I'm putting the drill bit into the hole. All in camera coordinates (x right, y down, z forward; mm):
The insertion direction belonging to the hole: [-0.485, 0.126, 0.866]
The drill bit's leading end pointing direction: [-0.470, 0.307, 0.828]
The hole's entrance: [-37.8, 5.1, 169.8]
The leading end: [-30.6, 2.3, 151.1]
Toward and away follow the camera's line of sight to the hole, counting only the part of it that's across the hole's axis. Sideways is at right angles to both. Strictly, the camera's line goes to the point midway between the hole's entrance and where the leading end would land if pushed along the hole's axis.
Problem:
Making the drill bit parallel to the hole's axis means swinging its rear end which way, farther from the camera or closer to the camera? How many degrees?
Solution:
3.7° closer
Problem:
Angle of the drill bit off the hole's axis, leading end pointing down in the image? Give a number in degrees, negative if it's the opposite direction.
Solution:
10.0
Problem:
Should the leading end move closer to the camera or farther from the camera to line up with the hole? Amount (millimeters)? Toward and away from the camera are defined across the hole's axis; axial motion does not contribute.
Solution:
2.6 mm farther
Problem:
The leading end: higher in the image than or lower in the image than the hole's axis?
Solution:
higher
